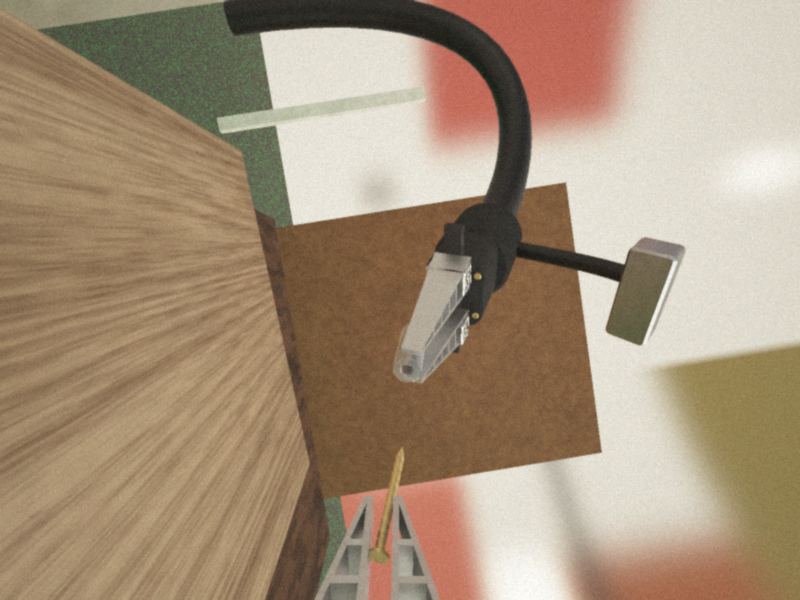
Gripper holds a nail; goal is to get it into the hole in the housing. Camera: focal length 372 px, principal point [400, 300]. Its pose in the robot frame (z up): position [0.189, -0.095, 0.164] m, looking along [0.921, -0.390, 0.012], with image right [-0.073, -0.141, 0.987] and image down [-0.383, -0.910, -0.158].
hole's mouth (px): [406, 370]
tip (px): [402, 447]
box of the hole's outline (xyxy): [401, 365, 412, 375]
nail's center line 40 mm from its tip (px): [379, 550]
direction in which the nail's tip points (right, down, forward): [0.19, -0.51, 0.84]
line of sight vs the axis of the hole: 35.5°
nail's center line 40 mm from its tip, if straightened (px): [386, 542]
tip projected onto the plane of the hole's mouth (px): [414, 368]
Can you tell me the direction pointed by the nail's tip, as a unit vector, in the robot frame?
[0.95, 0.11, 0.28]
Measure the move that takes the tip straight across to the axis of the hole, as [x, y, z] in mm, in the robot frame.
[1.0, -0.8, -4.6]
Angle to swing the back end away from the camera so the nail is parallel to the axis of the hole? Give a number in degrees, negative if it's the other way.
-7.2
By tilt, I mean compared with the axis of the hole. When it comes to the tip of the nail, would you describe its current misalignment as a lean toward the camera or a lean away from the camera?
Toward
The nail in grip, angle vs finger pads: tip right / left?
right
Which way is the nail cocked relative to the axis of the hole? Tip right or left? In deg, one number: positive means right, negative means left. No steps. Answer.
+2.7
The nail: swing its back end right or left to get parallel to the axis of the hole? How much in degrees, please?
right, 2.7°
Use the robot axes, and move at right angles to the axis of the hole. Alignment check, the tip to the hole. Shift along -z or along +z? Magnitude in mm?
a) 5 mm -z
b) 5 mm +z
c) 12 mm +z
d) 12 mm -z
a
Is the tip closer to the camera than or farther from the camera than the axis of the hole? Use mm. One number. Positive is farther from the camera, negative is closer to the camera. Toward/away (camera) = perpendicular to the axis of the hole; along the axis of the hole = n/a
-2
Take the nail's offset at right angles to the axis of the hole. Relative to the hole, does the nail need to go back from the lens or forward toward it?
Back from the lens, 2 mm.
